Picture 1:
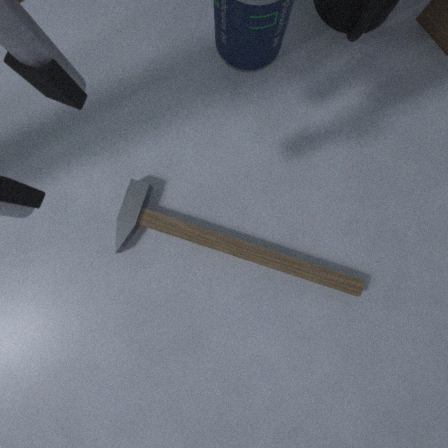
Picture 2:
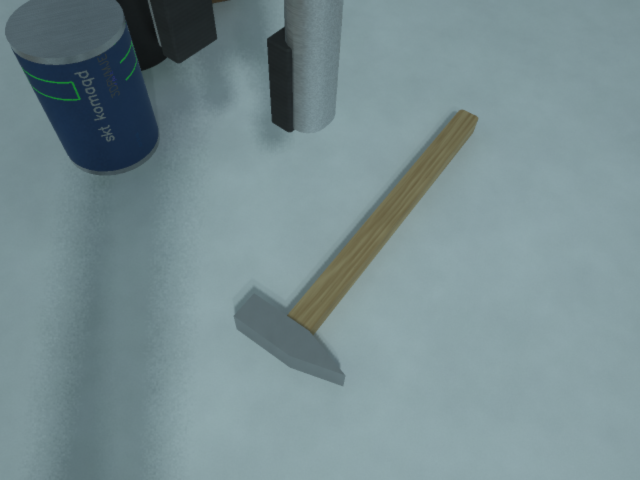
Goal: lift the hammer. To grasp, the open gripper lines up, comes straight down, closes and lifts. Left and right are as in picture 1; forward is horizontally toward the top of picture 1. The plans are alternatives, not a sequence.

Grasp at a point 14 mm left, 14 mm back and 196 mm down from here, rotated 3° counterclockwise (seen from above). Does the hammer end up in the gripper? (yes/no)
no

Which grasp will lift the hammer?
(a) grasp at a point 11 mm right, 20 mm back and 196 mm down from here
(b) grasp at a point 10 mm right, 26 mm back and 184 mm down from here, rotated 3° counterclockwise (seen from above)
(a)

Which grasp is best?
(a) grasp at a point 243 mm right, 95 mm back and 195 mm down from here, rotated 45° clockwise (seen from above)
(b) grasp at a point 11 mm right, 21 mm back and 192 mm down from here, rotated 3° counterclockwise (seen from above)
(b)

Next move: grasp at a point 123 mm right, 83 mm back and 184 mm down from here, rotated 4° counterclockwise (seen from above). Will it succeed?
No.

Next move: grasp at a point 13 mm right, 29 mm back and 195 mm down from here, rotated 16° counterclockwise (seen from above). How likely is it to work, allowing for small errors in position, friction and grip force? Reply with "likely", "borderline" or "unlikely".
borderline

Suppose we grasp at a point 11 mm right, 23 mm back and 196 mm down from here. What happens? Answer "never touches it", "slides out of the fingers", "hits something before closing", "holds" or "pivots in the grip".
holds

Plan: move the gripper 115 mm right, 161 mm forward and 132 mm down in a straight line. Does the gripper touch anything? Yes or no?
Yes

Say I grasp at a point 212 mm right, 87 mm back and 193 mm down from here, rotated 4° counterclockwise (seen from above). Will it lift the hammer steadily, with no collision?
No
